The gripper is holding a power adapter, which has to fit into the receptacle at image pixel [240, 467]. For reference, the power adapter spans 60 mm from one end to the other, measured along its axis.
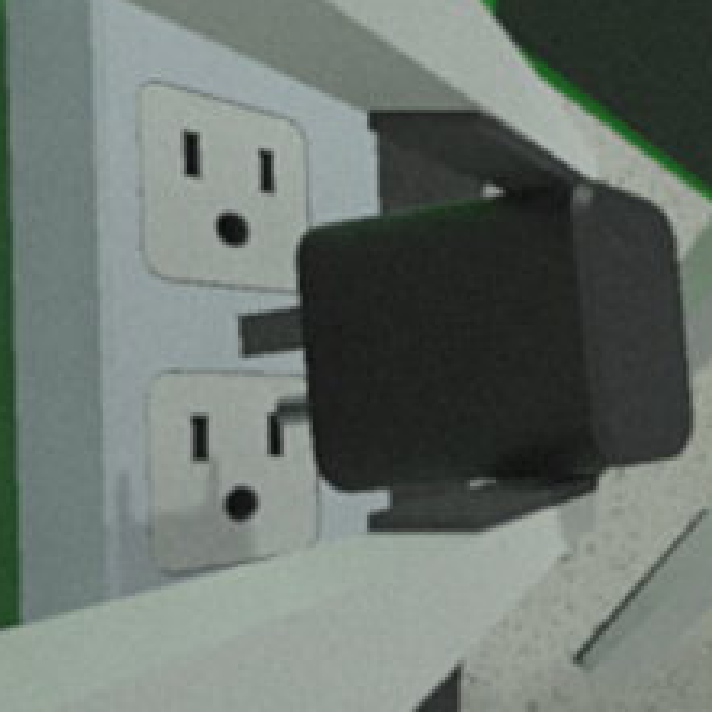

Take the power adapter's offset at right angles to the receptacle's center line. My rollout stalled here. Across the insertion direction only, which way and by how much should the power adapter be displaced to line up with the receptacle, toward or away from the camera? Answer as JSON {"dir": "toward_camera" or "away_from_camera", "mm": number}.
{"dir": "away_from_camera", "mm": 6.9}

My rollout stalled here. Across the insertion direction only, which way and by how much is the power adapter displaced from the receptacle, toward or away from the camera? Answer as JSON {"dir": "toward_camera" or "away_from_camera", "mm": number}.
{"dir": "toward_camera", "mm": 6.9}

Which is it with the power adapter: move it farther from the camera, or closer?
Move it farther from the camera, 6.9 mm.

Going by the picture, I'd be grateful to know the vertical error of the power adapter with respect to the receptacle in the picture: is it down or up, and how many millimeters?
Up, 14.5 mm

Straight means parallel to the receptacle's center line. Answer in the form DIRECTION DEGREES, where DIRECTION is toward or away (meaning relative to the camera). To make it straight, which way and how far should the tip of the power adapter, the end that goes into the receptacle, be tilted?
away 5

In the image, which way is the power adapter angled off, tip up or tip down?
Tip down
